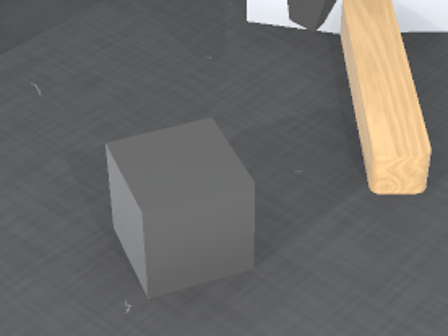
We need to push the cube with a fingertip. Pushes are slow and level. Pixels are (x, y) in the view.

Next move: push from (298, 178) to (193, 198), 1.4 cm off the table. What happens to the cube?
It slides, and turns counterclockwise by about 30° (seen from above).
